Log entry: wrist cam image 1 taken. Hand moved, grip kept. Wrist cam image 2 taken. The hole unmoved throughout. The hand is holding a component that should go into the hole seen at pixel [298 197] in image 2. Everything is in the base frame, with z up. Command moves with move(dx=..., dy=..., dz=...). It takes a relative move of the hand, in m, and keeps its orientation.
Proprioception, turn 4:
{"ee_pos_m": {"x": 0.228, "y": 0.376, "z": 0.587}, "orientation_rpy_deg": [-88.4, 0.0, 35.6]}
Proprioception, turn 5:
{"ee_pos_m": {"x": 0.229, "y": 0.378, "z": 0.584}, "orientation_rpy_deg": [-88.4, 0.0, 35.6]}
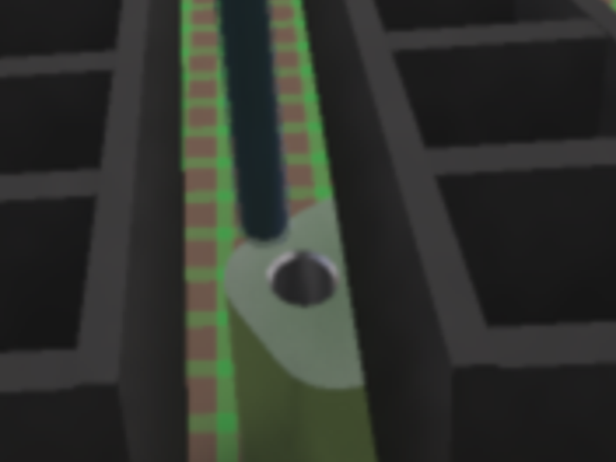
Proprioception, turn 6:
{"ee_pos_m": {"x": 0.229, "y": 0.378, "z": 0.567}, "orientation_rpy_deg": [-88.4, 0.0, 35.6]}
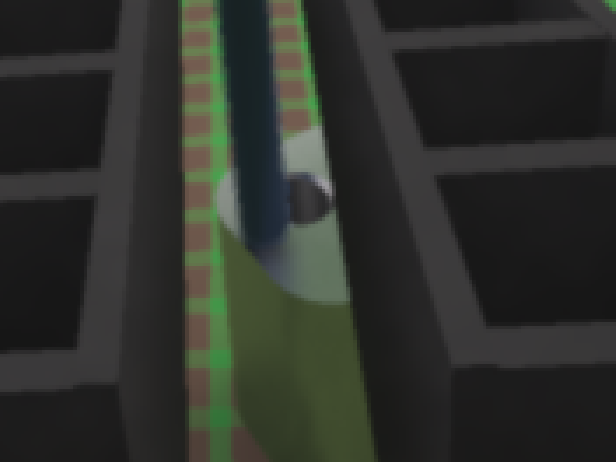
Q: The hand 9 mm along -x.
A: move(dx=-0.009, dy=0.000, dz=0.000)

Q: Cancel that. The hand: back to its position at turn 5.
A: move(dx=0.000, dy=0.000, dz=0.017)

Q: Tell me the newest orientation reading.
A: [-88.4, 0.0, 35.6]

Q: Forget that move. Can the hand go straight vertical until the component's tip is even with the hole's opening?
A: move(dx=0.000, dy=0.000, dz=-0.001)
